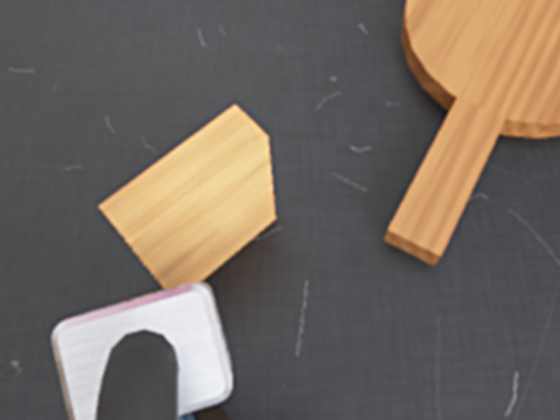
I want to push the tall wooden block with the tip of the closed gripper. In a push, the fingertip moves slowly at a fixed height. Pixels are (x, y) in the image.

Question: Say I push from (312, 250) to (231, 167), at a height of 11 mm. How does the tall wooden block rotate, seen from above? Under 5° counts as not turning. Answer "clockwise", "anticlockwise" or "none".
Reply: anticlockwise
